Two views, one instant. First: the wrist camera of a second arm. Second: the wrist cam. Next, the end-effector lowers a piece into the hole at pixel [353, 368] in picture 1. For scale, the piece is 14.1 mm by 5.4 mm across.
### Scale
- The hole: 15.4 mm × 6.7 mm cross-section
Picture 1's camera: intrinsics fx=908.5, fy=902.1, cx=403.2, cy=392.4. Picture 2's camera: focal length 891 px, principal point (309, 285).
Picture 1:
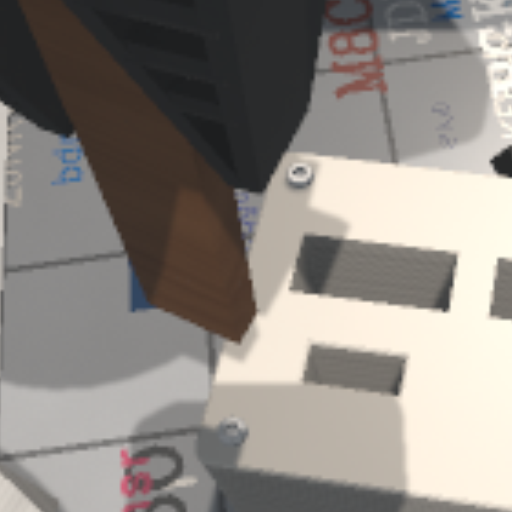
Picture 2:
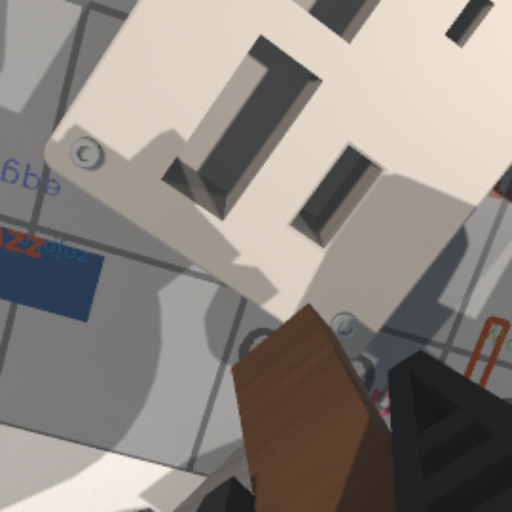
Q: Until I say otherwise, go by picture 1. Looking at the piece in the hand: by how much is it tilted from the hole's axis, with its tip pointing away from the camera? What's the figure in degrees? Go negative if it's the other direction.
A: 4.4

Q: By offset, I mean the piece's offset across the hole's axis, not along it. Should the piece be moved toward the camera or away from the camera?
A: toward the camera

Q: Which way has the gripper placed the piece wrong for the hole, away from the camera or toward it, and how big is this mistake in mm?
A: Away from the camera, 6.9 mm.

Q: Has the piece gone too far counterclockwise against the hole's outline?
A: No

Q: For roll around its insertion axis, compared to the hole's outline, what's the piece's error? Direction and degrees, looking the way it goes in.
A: Clockwise 15.1°

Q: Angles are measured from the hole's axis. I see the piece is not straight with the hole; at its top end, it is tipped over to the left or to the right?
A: It is tipped to the right.

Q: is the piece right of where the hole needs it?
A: no

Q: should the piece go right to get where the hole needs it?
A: yes
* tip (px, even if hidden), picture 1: (203, 309)
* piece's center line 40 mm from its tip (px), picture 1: (147, 127)
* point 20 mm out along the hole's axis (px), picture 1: (341, 305)
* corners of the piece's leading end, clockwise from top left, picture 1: (169, 278), (253, 316), (238, 342), (152, 303)
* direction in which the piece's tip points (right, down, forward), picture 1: [-0.07, 0.36, 0.93]
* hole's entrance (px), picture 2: (336, 198)
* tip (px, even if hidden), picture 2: (281, 347)
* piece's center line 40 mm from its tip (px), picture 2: (327, 474)
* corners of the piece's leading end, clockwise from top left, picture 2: (235, 366), (307, 305), (327, 328), (255, 388)
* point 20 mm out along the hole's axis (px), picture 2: (349, 231)
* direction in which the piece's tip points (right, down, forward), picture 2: [-0.14, -0.24, 0.96]
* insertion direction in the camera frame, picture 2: [-0.05, -0.31, 0.95]
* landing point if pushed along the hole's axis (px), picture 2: (278, 303)
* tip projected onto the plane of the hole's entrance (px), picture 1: (230, 367)

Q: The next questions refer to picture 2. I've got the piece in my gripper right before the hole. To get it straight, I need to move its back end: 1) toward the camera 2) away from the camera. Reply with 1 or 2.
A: 2

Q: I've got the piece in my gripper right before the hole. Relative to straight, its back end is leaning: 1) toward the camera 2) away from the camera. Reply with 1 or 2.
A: 1

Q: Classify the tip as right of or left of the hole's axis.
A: left

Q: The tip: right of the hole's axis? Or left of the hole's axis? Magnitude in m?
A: left, 0.0120 m
